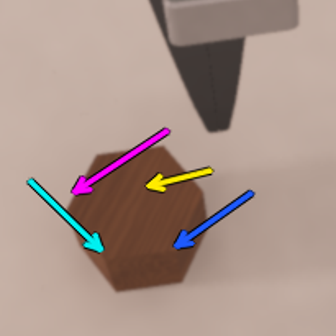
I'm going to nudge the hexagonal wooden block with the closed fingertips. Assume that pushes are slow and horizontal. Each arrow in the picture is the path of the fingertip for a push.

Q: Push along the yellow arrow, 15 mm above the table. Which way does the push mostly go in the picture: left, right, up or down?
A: left

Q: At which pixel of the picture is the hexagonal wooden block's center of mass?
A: (139, 219)

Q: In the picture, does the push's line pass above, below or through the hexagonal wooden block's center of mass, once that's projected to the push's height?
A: Above it

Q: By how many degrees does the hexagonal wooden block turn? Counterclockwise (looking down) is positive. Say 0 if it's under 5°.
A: 24
